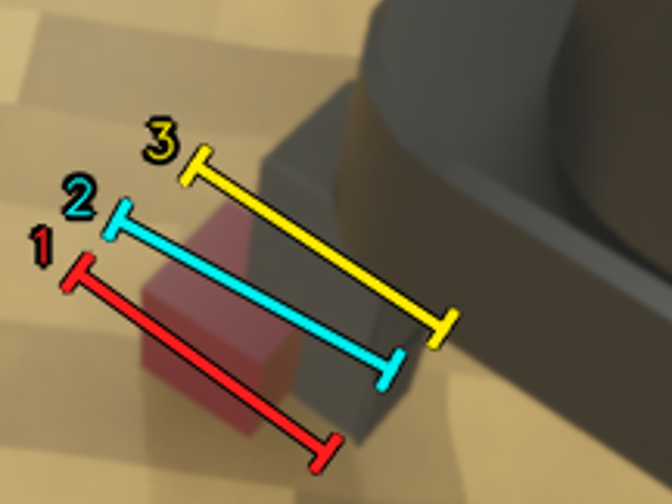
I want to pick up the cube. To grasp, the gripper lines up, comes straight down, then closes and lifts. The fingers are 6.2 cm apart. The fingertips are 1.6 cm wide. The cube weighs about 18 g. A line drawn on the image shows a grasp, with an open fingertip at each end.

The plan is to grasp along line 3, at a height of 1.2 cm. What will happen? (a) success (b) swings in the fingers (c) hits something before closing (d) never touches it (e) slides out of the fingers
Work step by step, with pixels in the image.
Open fingertips: [195, 165] and [443, 329]
Way in: clear.
Between the pads: nothing. They close 0.3 cm to the side of it.
Answer: d
